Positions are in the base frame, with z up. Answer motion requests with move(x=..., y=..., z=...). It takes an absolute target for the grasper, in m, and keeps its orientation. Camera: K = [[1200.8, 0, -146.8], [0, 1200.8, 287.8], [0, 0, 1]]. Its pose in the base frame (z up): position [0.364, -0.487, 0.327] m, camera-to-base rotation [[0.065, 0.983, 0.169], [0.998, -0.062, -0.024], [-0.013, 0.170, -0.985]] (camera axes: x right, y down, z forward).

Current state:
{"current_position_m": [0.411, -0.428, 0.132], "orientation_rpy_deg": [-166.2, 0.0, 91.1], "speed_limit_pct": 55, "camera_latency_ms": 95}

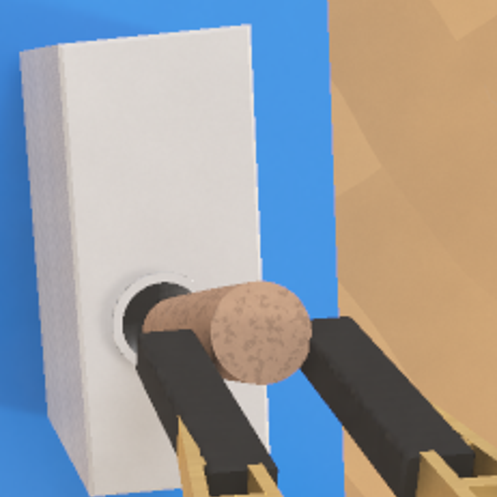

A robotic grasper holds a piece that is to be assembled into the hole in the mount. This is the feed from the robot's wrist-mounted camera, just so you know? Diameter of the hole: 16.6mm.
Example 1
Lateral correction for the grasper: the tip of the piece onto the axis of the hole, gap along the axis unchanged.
move(x=0.411, y=-0.428, z=0.132)
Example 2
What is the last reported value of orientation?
[-166.2, 0.0, 91.1]
